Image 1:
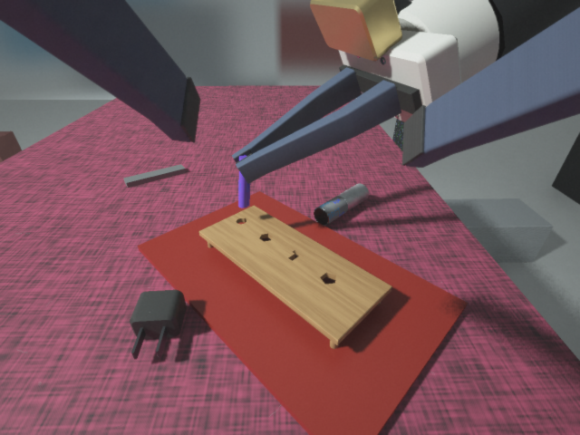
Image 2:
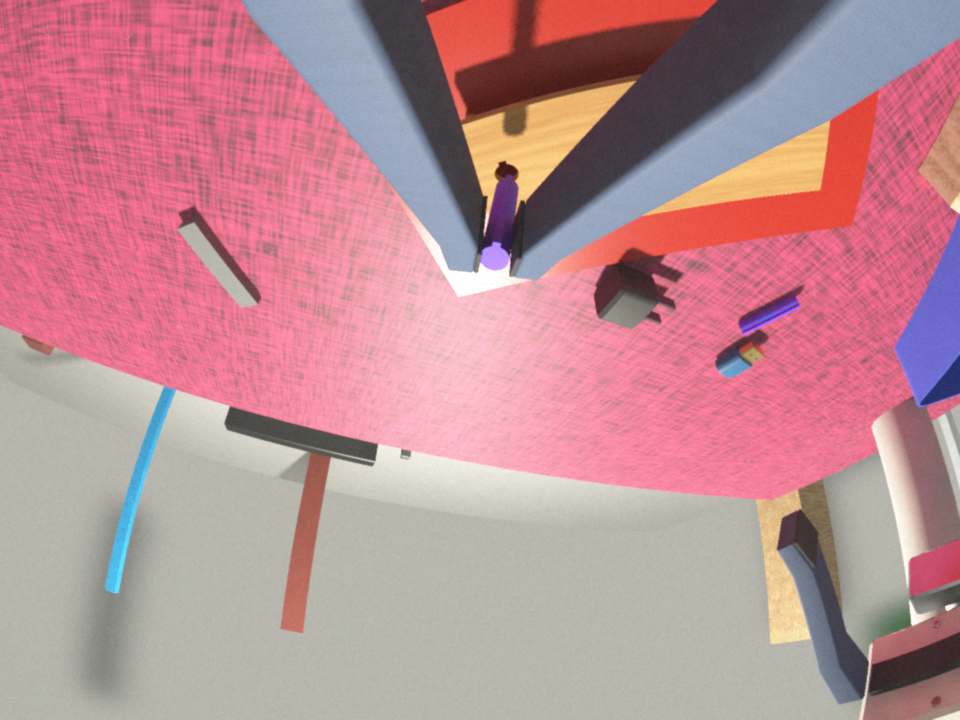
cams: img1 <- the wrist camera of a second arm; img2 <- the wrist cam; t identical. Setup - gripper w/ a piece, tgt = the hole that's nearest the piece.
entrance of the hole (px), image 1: (241, 221)
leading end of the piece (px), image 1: (243, 206)
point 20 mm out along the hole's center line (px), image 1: (239, 200)
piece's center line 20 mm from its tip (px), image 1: (243, 182)
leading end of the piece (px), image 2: (507, 188)
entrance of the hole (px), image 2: (506, 173)
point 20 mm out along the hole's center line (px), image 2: (506, 205)
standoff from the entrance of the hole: 14.1 mm
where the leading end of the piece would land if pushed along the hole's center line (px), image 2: (507, 167)
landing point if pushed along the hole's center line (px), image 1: (244, 220)

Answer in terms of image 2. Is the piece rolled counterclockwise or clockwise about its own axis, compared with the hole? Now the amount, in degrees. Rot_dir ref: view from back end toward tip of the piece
27° clockwise

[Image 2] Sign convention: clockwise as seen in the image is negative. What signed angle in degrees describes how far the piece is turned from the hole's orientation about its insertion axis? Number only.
-27

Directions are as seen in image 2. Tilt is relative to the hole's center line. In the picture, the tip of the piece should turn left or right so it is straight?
left

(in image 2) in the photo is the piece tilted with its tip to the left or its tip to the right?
right

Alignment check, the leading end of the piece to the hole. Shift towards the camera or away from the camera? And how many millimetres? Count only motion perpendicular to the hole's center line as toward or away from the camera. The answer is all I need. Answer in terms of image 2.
2.8 mm away

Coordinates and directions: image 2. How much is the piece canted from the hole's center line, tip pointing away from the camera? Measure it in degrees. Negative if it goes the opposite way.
7

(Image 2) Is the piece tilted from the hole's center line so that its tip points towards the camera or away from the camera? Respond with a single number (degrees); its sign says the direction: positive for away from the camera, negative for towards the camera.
7

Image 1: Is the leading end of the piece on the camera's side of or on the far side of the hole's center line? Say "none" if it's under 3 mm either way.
none

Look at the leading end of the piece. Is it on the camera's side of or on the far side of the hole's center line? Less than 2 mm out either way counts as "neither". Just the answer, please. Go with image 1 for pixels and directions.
neither

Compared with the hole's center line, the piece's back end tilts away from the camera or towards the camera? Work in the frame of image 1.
away

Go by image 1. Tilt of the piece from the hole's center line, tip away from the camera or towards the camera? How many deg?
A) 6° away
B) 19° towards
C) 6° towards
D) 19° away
C
